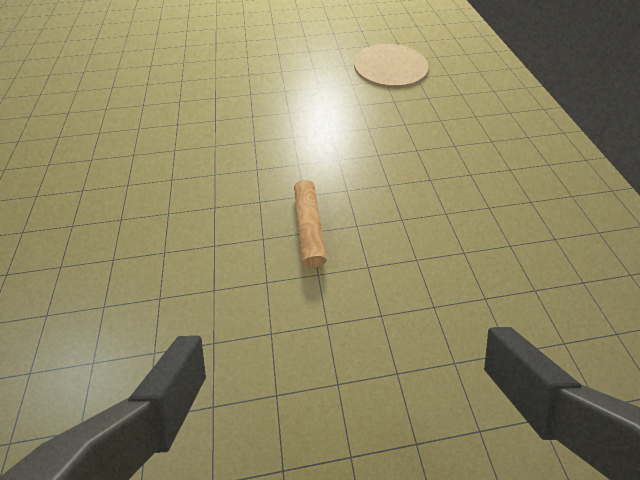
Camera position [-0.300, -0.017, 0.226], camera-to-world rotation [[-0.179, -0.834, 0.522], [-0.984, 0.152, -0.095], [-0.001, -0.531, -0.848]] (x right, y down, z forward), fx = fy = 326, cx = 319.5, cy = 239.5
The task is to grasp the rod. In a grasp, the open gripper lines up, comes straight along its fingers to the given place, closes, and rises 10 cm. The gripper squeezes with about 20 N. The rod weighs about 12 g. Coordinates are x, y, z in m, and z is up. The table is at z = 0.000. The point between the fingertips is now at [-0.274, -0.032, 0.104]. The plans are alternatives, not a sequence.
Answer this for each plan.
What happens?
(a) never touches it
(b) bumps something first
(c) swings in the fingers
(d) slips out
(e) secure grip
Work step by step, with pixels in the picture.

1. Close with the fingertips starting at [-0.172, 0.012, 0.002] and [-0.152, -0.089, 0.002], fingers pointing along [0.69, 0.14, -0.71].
Open fingertips: [254, 261] and [371, 222]
Their height above the table: 0.002 m
Way in: a finger hits the table at [378, 232].
Answer: b

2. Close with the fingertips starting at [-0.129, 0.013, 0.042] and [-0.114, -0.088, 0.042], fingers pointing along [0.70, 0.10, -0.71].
Open fingertips: [239, 186] and [365, 154]
Their height above the table: 0.042 m
Way in: clear.
Between the pads: nothing. They close 0.027 m to the side of it.
Answer: a

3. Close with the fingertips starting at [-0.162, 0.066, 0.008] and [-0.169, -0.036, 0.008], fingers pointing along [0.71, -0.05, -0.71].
Open fingertips: [180, 257] and [313, 244]
Their height above the table: 0.008 m
Way in: a finger hits the rod at [316, 255].
Answer: b

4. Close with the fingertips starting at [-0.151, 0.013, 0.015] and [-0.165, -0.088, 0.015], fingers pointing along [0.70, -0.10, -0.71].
Open fingertips: [246, 230] and [377, 226]
Their height above the table: 0.015 m
Way in: clear.
The fingers overlap it by 0.012 m from their tips.
Width at the pads: 0.017 m
Once gripped, the pads press on it about 10° from head-on.
Weight: about 12 g
Center of mass: [309, 221]
The pads can hold that.
Answer: e

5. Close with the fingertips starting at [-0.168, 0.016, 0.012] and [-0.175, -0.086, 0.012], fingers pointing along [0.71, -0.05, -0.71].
Open fingertips: [245, 251] and [377, 239]
Their height above the table: 0.012 m
Way in: clear.
The fingers overlap it by 0.014 m from their tips.
Width at the pads: 0.017 m
Once gripped, the pads press on it head-on.
Weight: about 12 g
Center of mass: [309, 221]
The pads can hold that.
Answer: e

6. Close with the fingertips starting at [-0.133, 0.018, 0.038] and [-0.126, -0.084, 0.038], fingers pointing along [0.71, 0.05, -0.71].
Open fingertips: [234, 194] and [363, 170]
Their height above the table: 0.038 m
Way in: clear.
Between the pads: nothing. They close 0.020 m to the side of it.
Answer: a
